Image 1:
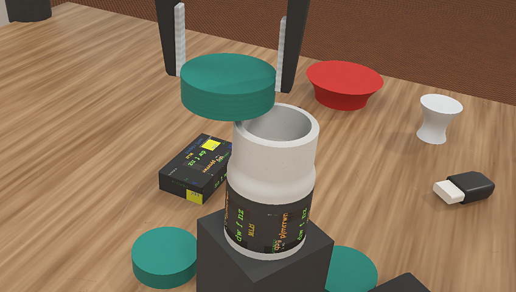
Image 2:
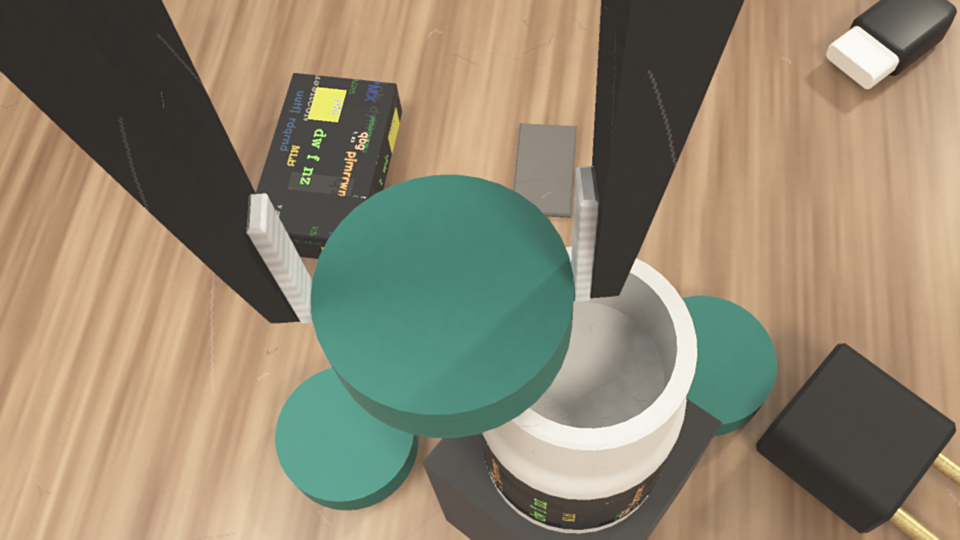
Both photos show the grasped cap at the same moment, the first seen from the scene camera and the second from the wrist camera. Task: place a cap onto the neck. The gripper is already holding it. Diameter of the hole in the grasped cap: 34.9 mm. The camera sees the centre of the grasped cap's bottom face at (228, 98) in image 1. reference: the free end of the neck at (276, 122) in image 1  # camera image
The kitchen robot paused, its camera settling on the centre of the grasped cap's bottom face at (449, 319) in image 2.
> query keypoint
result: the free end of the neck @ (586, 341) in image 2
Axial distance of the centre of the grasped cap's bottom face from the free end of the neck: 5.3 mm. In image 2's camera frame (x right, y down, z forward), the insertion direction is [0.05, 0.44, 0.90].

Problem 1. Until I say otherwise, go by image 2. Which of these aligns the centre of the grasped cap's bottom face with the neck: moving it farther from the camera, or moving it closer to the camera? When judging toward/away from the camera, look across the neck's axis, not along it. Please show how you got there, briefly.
Image 2: bottom at (449, 319), neck at (586, 341)
Image 1: bottom at (228, 98), neck at (276, 122)
Let g be the gap along the axis, d the offset away from image 2's camera, and s the offset to the right in image 2
s ≈ -21.1 mm
In image 2 it looks 0.4 mm out along the axis: 0.37 g + 0.91 d + 0.18 s = 0.4
In image 1 it looks 7.6 mm out along the axis: 0.86 g + 0.5 d - 0.09 s = 7.6
Solving: g = 5.2 mm, d = 2.5 mm
Answer: Closer
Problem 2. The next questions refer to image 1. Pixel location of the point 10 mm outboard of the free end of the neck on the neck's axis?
(278, 99)
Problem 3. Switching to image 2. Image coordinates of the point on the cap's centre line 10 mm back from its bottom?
(442, 291)
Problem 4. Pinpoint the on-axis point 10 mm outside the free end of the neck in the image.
(589, 315)
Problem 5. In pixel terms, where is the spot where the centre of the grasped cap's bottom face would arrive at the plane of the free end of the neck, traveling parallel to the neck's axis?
(451, 332)
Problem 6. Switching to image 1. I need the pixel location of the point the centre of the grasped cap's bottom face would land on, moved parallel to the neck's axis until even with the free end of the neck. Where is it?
(227, 109)
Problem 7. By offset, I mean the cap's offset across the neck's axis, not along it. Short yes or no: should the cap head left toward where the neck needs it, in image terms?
No
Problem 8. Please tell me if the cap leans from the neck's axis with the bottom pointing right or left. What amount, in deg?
1° right
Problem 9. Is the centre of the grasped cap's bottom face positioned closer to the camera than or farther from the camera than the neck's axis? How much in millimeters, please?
7.1 mm farther
